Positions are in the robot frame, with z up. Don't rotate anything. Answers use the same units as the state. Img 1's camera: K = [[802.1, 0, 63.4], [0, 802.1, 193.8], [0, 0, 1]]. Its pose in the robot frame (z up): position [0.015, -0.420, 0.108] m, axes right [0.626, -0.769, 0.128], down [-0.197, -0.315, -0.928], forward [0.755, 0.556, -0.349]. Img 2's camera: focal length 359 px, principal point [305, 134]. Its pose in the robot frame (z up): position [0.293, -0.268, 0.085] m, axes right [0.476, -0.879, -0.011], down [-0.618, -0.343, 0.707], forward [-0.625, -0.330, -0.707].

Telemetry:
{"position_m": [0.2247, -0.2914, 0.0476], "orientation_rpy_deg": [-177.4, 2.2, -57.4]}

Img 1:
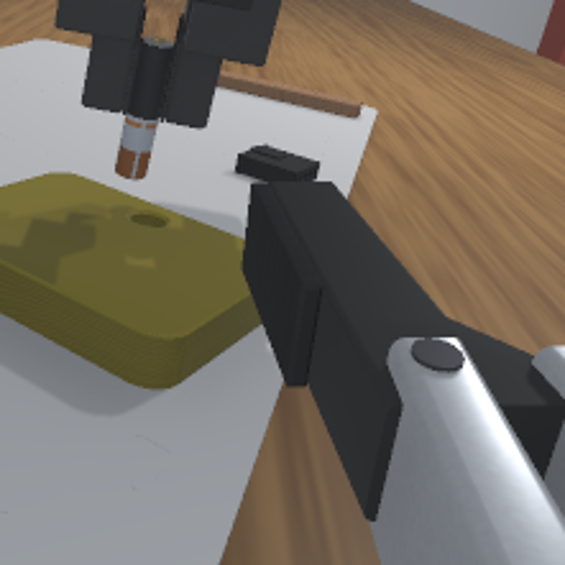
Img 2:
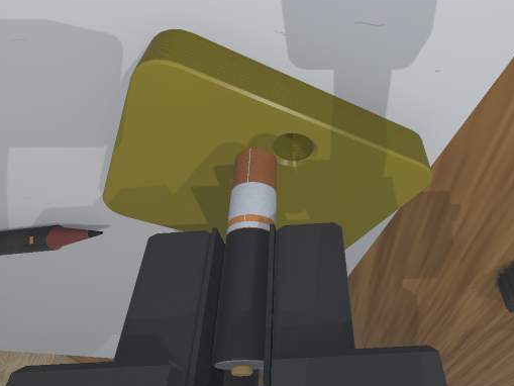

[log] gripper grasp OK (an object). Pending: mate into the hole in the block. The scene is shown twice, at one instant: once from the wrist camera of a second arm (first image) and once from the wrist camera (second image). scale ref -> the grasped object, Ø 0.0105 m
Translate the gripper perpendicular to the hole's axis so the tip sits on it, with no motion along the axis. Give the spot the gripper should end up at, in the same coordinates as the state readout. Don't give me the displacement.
[0.2216, -0.3030, 0.0476]
